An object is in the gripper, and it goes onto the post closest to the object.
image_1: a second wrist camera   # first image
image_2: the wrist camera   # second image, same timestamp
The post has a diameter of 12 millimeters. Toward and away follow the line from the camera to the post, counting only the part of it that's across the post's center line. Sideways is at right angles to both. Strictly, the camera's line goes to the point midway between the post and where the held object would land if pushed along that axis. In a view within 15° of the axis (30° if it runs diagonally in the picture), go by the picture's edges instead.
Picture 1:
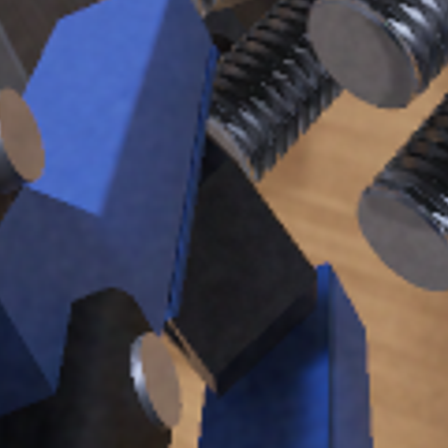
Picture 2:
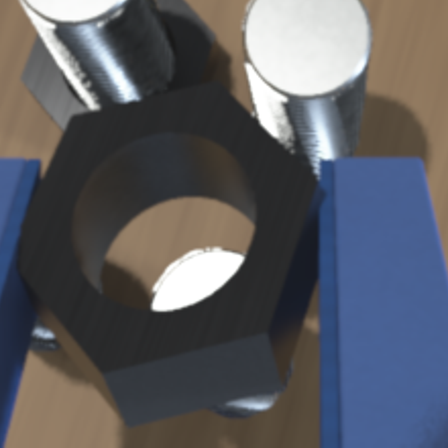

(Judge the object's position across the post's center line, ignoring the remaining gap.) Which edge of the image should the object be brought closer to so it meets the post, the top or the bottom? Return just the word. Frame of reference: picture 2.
bottom
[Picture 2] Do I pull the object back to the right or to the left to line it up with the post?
right
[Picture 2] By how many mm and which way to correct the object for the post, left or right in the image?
1.6 mm right
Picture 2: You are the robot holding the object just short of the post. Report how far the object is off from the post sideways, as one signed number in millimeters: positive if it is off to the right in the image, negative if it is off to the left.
-1.6 mm
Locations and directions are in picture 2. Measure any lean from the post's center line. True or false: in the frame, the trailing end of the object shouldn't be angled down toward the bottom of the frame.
False
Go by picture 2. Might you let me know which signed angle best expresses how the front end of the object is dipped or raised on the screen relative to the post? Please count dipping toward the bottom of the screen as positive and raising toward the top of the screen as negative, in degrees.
+18°
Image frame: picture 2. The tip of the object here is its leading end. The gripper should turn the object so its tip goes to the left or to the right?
So the tip goes to the left.
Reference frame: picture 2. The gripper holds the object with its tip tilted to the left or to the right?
The tip is tilted to the right.
